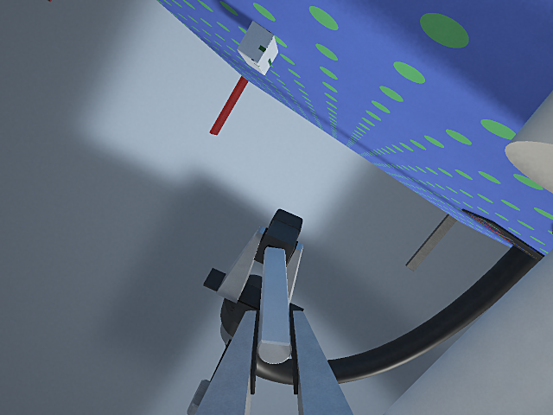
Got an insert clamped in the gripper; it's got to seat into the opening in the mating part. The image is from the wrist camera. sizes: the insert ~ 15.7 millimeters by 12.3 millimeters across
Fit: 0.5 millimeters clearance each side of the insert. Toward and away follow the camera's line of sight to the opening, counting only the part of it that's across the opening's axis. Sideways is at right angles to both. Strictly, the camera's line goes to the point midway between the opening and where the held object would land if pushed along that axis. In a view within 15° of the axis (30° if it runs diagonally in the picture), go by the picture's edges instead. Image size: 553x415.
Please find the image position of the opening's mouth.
(274, 253)
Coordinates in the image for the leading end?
(274, 252)
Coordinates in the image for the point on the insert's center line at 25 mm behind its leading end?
(274, 269)
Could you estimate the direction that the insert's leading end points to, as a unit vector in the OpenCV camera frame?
[0.00, -0.30, 0.95]
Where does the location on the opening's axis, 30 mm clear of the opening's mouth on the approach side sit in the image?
(267, 270)
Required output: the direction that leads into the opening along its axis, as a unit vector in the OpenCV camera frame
[0.15, -0.24, 0.96]
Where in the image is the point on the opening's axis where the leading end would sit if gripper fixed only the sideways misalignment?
(273, 255)
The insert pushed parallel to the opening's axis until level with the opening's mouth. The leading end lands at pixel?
(275, 251)
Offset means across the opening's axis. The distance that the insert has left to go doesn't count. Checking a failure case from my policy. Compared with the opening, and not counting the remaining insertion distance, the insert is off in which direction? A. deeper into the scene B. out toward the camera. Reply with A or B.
B
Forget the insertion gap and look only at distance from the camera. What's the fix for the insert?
Move it away from the camera.
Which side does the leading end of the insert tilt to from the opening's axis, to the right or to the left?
Left
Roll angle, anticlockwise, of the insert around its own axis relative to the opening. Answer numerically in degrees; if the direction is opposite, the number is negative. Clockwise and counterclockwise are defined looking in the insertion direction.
14
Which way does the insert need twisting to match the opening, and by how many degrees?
Clockwise, 14°
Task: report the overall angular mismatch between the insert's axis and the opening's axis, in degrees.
9
